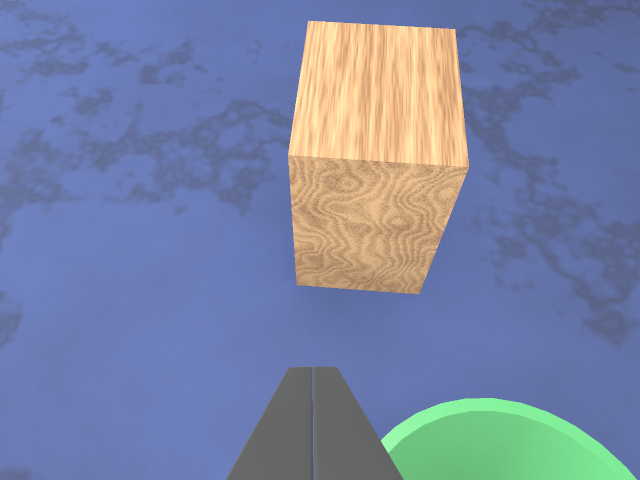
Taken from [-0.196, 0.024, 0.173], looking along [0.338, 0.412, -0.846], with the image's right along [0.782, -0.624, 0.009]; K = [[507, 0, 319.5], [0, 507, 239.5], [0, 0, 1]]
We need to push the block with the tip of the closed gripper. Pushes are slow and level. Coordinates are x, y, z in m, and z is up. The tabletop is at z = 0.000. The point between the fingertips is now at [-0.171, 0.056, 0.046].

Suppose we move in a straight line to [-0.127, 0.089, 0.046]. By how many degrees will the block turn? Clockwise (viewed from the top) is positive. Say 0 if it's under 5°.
0

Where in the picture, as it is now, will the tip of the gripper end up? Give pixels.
[359, 201]
